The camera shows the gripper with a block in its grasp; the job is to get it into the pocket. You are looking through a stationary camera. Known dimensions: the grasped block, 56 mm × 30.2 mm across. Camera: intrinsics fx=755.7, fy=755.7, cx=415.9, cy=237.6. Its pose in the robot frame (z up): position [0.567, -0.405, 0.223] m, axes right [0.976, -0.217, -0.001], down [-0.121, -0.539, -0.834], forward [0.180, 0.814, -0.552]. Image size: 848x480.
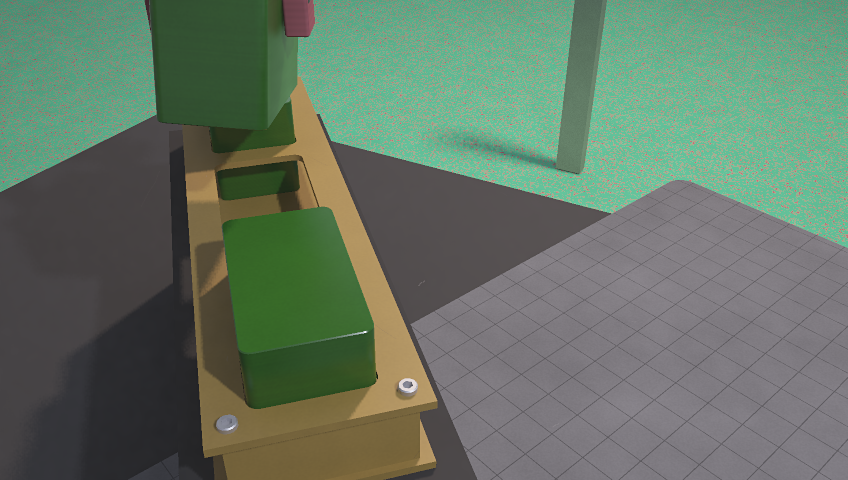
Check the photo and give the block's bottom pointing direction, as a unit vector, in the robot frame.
[-0.11, -0.13, -0.99]
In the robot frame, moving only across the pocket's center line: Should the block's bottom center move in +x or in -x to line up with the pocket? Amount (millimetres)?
+x, 6 mm
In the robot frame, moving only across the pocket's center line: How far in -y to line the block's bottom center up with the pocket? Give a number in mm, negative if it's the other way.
1
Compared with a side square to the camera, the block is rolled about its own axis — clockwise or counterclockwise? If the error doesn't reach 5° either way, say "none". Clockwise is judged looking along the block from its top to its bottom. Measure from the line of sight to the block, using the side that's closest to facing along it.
clockwise
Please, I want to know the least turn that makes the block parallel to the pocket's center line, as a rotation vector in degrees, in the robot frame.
[8, -6, 0]
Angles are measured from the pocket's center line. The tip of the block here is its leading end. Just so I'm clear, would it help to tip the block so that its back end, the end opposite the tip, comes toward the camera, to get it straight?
Yes
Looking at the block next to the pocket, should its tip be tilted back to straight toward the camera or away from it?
Its tip should be tilted back away from the camera.
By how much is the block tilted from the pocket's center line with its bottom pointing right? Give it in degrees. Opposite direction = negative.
-7
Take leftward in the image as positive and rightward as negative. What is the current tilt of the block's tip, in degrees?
7°
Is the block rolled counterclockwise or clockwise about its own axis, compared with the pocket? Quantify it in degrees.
clockwise, 17°
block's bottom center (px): (234,100)
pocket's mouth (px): (267,197)
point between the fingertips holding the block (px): (234,29)
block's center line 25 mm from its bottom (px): (232,16)
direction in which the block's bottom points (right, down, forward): [-0.08, 0.91, 0.42]
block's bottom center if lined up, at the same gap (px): (254,101)
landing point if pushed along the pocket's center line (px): (248,197)
